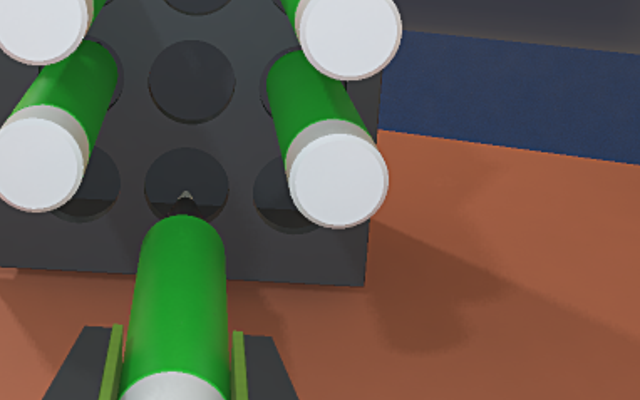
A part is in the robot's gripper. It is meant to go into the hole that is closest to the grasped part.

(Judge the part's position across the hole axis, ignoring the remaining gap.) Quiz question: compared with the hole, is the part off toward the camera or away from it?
Toward it
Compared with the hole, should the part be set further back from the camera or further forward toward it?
Further back
